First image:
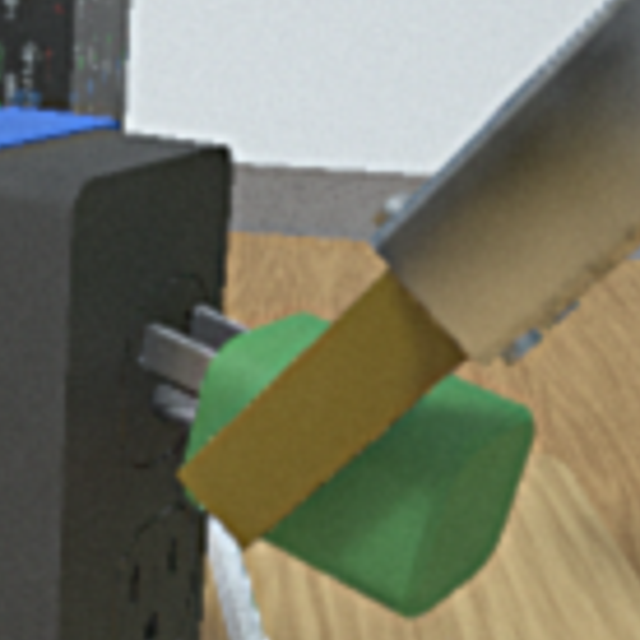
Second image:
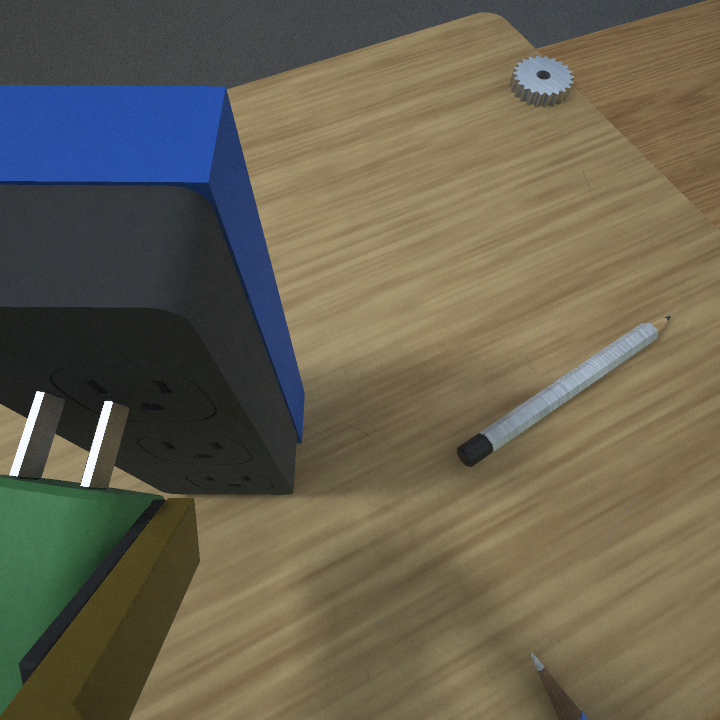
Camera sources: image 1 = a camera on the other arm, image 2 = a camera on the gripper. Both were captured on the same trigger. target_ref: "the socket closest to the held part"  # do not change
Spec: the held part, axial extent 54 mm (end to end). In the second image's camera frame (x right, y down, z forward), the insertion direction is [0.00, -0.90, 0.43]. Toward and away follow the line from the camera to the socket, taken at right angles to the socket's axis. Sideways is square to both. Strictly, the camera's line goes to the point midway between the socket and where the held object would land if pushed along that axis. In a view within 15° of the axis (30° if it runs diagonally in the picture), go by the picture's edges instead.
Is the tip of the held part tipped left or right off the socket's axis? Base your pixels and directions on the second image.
right
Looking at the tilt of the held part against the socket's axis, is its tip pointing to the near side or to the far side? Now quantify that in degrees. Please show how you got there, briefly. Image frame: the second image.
If it were straight, the held part would be seen about 72° from end-on
It's seen about 84° from end-on
Its rear end leans 84 - 72 = 12° to the far side, so its tip points to the near side
Answer: near side, 12°
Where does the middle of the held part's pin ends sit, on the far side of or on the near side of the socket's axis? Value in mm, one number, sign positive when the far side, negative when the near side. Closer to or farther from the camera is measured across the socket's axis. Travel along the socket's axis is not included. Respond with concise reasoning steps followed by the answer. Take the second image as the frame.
The second image: tip at x=99, y=403, socket at x=139, y=398
The first image: tip at x=163, y=363, socket at x=167, y=370
Let g be the gap along the axis, d the offset away from the second image's camera, and s the offset to the right in the second image
s ≈ -6.7 mm
In the second image it looks 2.2 mm out along the axis: 0.94 g + 0.33 d + 0.01 s = 2.2
In the first image it looks -0.9 mm across the axis (down is positive): 0.99 d + 0.12 s = -0.9
Solving: g = 2.4 mm, d = -0.1 mm
Answer: -0.1
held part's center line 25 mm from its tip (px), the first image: x=298, y=429
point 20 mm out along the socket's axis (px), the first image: x=281, y=396
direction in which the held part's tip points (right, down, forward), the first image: [-0.75, -0.37, 0.54]
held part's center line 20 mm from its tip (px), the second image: x=68, y=510
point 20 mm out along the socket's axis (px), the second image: x=118, y=499
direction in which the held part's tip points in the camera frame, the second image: [0.14, -0.95, 0.27]
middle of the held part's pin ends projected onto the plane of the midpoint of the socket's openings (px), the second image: x=102, y=391
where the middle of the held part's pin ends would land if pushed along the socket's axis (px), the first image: x=150, y=360
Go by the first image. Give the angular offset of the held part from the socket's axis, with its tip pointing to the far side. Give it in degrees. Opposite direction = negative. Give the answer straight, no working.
+4
